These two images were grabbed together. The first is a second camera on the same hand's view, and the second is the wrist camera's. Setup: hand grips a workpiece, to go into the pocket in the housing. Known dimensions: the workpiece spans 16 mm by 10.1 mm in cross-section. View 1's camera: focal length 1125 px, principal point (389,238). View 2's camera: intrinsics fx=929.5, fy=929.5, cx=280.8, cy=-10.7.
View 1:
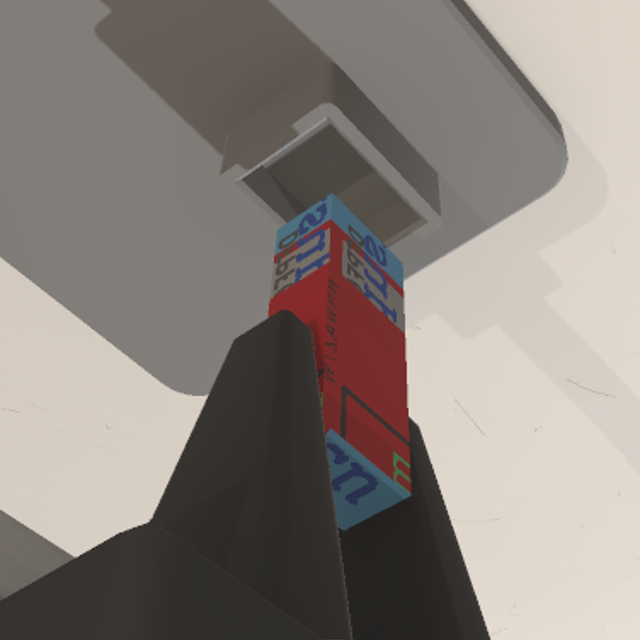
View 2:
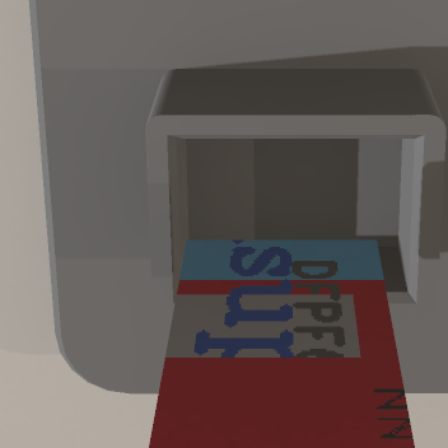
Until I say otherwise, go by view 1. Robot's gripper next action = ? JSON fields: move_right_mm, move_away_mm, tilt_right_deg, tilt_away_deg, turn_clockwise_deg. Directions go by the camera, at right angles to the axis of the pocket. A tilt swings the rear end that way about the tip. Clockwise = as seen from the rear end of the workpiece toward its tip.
{"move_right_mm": -1.5, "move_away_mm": -0.4, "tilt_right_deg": 0, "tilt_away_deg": 0, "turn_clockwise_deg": 0}
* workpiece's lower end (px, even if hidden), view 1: (340,244)
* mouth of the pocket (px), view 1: (332,202)
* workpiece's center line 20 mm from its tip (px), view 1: (337,339)
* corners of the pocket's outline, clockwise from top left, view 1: (240,182), (326,122), (421,221), (337,274)
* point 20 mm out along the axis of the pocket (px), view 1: (328,288)
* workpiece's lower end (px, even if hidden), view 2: (281,287)
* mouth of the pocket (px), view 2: (295,221)
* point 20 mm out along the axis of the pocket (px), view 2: (299,359)
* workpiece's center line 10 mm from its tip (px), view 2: (281,365)
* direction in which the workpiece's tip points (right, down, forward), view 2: [0.00, -0.28, 0.96]
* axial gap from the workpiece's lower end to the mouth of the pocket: 10 mm
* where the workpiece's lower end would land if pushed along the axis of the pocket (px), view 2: (281,229)
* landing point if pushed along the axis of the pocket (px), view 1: (342,205)
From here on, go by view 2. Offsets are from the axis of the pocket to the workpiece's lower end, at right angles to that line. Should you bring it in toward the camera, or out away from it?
In toward the camera
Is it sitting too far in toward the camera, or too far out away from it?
Too far out away from it
